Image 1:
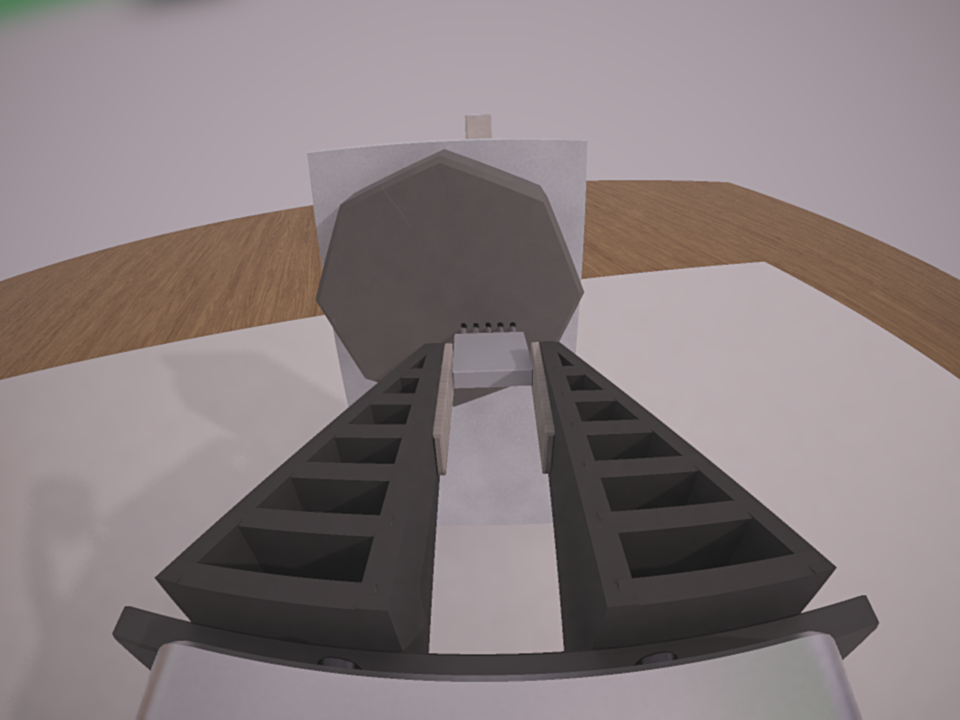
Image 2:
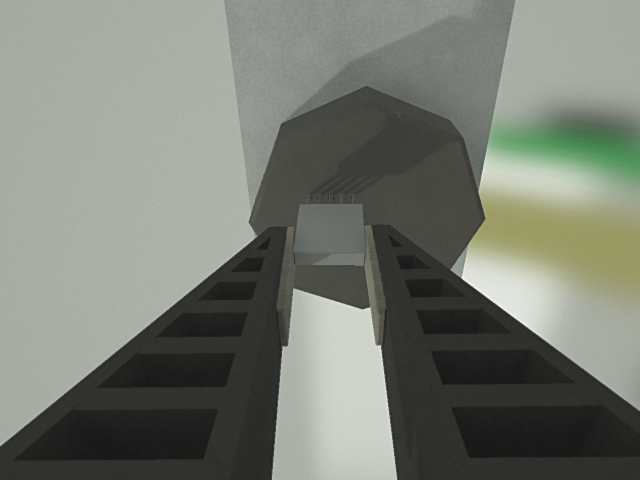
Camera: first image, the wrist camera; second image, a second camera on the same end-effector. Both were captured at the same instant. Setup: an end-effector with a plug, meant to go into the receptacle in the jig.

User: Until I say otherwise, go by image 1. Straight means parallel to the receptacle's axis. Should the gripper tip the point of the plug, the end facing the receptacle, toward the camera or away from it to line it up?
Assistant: Toward the camera
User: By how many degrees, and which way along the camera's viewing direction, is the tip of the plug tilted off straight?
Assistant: 5° away from the camera
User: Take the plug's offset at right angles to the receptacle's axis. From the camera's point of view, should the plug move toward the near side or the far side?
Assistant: Toward the near side.
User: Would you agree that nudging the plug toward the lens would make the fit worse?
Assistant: No
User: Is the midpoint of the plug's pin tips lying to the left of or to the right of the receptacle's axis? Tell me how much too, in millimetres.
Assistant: 0 mm
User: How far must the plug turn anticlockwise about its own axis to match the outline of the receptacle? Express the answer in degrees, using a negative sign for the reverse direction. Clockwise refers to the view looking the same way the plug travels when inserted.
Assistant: 0
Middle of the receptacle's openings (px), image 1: (487, 325)
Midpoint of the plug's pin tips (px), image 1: (488, 329)
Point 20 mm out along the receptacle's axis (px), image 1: (488, 361)
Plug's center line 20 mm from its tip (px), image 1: (491, 359)
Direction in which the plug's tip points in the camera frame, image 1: [-0.02, -0.43, 0.90]
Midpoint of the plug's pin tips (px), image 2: (331, 195)
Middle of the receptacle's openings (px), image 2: (331, 197)
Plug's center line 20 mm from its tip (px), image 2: (330, 234)
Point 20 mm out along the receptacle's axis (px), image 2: (332, 231)
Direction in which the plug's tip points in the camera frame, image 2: [0.04, -0.62, 0.79]
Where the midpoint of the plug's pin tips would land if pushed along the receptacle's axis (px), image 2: (331, 195)
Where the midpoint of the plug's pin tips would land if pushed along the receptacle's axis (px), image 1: (488, 328)
